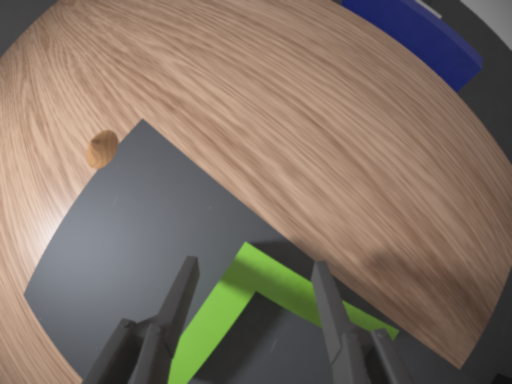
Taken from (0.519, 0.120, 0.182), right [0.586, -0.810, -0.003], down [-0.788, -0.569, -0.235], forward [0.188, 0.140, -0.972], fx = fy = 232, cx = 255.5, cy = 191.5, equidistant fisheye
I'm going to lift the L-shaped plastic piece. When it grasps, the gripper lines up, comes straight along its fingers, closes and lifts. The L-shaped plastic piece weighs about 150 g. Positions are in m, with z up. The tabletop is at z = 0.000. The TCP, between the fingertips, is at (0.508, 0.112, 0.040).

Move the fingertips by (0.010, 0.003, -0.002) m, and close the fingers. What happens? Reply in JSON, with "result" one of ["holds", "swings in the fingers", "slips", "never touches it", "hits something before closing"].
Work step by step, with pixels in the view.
Open fingertips: (204, 251) and (316, 254)
Their height above the table: 0.039 m
Way in: clear.
Between the pads: nothing. They close 0.006 m short of it.
Answer: {"result": "never touches it"}
